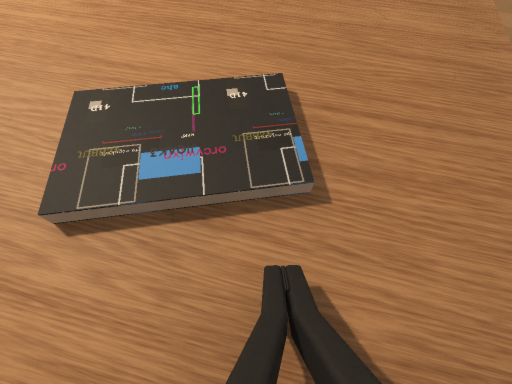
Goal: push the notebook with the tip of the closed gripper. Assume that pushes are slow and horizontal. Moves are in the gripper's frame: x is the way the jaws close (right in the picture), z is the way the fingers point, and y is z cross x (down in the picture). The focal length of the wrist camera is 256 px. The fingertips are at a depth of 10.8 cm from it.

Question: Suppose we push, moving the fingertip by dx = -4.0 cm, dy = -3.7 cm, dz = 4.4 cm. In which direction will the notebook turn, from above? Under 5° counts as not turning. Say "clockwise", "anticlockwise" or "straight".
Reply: straight

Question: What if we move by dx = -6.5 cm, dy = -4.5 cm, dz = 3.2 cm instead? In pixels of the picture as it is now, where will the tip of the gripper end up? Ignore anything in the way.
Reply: (141, 156)

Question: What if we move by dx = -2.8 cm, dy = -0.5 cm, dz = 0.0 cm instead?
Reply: (214, 269)
